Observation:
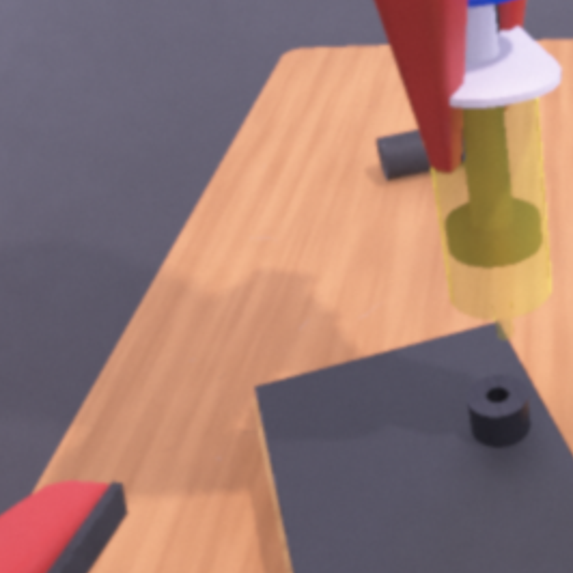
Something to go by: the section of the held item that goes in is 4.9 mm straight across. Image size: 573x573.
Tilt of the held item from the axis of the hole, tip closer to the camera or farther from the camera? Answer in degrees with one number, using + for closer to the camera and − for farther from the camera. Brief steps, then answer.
Tip at [505, 335]
50 mm back along its center line: [484, 144]
If it were straight, that would be at [488, 150]
The difference has a component of 6.8 px farther from the camera
At about 2.27 px/mm, that's 6.8 / 2.27 = 3.0 mm
Its top leans asin(3.0 / 50) = 3° that way, so its tip points closer to the camera
So: +3
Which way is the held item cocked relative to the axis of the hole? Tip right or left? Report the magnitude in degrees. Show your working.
Tip at [505, 335]
50 mm back along its center line: [484, 144]
If it were straight, that would be at [488, 150]
The difference has a component of 3.0 px left
At about 4.77 px/mm, that's 3.0 / 4.77 = 0.6 mm
Its top leans asin(0.6 / 50) = 1° that way, so its tip points right
So: 1° right
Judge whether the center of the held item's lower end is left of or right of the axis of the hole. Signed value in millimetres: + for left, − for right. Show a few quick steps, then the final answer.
Tip at [505, 335], hole at [497, 395]
Gap along the axis ≈ 16.5 mm
Pushed straight in, it lands at [510, 385]
Its miss has a component of 13.6 px right
Scale that way ≈ 3.98 px/mm
Offset = 13.6 / 3.98 = 3.4 mm
So: -3.4
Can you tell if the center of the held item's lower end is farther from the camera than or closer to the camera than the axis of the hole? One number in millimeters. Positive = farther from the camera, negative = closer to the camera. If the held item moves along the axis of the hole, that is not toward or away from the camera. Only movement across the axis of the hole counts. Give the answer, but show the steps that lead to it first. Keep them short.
Tip at [505, 335], hole at [497, 395]
Gap along the axis ≈ 16.5 mm
Pushed straight in, it lands at [510, 385]
Its miss has a component of 8.2 px farther from the camera
Scale that way ≈ 2.68 px/mm
Offset = 8.2 / 2.68 = 3.1 mm
So: +3.1
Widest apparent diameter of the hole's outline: 24 px
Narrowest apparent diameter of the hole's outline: 16 px
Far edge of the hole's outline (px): [496, 387]
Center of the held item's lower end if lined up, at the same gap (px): [492, 344]
